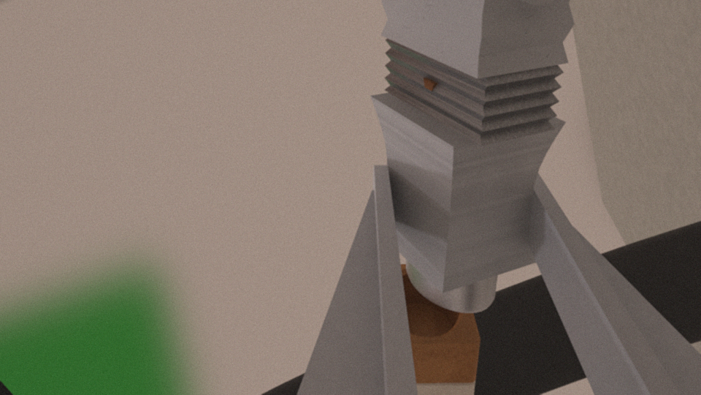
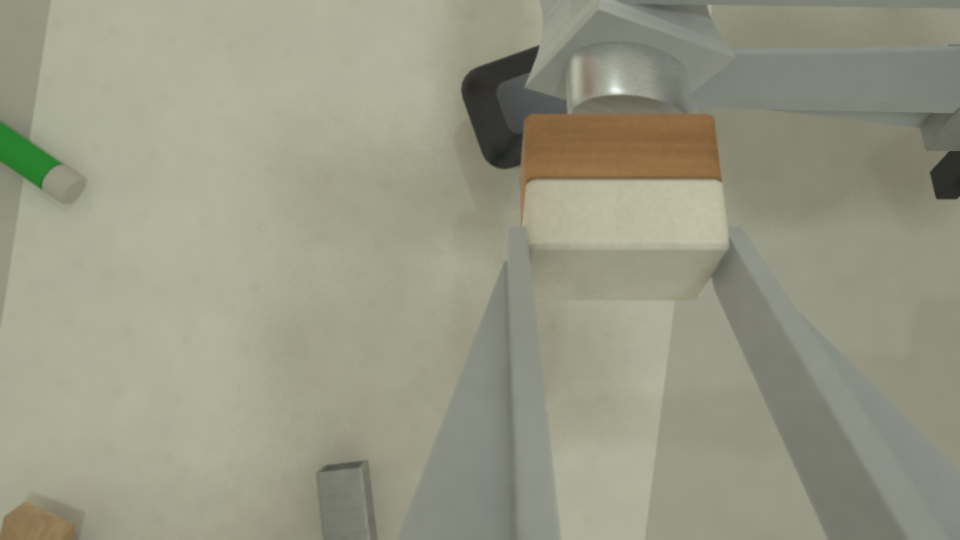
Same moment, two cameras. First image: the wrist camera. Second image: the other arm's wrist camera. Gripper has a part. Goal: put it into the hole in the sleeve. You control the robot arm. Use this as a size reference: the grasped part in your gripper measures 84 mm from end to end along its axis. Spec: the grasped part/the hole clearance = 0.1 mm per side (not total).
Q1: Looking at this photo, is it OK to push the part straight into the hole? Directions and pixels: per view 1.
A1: No. Roll the part 27° clockwise, as seen from its tail end. Move the part 5.6 mm left and 4.0 mm farther from the camera. Then guide it straight in.
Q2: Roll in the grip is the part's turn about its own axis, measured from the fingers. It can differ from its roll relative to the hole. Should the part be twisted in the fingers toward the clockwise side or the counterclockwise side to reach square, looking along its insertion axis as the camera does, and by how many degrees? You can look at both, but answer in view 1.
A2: the clockwise side, 27 degrees
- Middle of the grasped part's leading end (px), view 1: x=448, y=282
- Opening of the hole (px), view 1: x=422, y=299
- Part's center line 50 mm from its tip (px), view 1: x=466, y=65
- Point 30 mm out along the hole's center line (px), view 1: x=430, y=187
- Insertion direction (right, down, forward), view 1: [0.00, 0.88, 0.47]
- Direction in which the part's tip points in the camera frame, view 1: [0.00, 0.88, 0.47]
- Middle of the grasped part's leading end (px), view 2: x=631, y=122
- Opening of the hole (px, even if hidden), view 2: x=611, y=148
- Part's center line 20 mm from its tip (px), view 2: x=624, y=32
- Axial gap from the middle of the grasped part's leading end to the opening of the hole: 8.4 mm
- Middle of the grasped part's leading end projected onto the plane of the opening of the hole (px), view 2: x=634, y=163
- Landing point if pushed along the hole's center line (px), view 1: x=446, y=311
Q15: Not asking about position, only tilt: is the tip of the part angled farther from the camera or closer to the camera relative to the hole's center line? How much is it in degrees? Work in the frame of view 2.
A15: 0°
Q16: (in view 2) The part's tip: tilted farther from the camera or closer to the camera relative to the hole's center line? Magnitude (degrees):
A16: 0°
